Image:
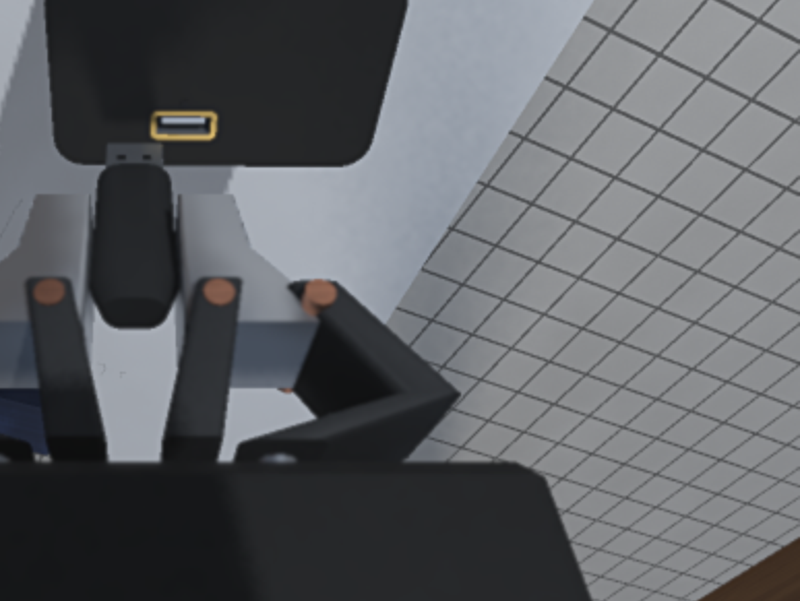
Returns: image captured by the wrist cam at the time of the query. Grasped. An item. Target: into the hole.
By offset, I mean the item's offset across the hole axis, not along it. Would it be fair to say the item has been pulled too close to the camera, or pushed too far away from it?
pushed

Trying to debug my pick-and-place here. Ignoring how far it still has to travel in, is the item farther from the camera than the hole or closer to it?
Farther

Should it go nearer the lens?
Yes

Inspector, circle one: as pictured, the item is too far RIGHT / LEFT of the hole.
Left

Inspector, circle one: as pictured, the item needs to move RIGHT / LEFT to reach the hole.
Right

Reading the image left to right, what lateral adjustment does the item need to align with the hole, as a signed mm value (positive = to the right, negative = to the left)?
+11.2 mm
